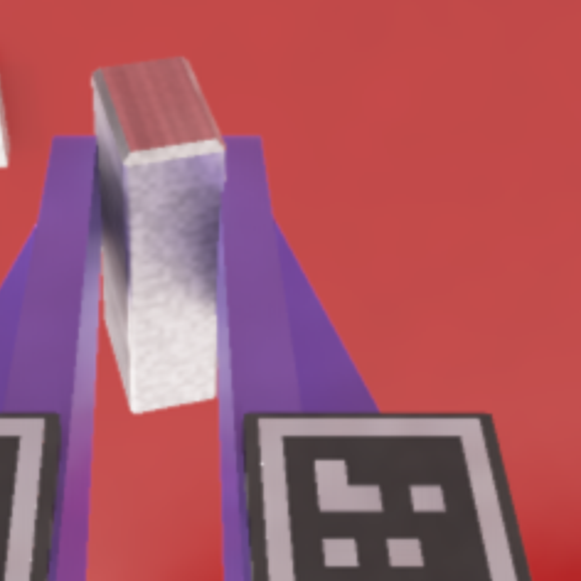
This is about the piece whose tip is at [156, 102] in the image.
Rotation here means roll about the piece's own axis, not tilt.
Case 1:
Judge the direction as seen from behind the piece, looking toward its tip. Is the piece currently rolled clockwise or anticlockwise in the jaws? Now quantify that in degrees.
14° clockwise

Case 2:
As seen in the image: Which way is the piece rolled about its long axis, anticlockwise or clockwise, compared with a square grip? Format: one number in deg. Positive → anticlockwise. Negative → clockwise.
14

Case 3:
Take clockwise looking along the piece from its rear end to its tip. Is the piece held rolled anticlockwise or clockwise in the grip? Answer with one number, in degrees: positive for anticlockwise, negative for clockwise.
-14

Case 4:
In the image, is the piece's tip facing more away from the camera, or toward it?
toward

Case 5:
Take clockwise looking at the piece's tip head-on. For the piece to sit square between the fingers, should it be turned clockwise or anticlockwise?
clockwise
